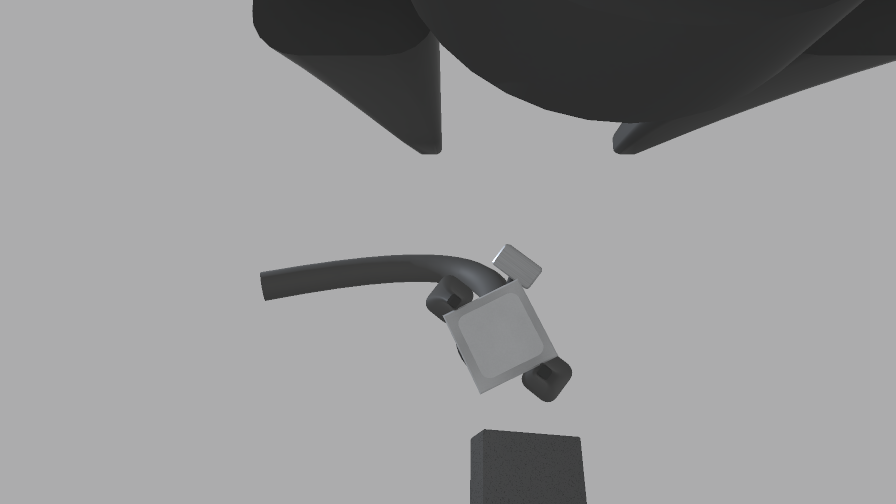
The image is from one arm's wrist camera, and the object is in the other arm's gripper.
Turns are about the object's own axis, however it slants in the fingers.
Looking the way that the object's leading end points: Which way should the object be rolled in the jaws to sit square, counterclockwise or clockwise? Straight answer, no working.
Clockwise
